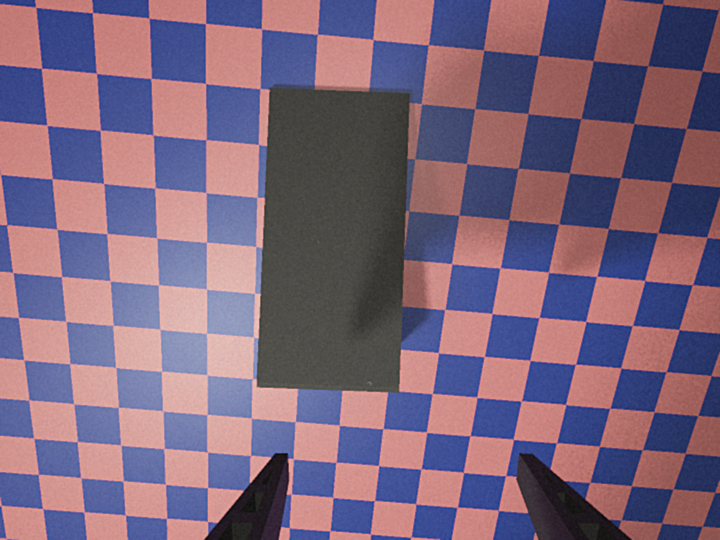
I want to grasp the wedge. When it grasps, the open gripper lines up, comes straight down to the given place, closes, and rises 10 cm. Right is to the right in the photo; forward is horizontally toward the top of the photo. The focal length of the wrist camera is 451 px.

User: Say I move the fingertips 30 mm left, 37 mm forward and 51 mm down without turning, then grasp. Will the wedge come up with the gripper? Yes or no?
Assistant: No

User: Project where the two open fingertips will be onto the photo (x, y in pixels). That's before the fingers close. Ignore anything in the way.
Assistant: (219, 273) and (390, 273)

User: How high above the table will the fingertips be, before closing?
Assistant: 23 mm

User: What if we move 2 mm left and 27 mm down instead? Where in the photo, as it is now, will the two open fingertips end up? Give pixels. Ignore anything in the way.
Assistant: (295, 407) and (481, 407)

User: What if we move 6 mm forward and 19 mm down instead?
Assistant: (298, 404) and (497, 404)

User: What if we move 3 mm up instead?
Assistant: (287, 473) and (521, 474)

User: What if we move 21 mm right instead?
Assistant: (371, 466) and (600, 467)

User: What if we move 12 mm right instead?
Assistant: (336, 465) and (565, 466)

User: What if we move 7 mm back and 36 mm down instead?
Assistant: (306, 408) and (480, 408)

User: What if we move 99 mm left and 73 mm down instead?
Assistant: (78, 343) and (219, 343)
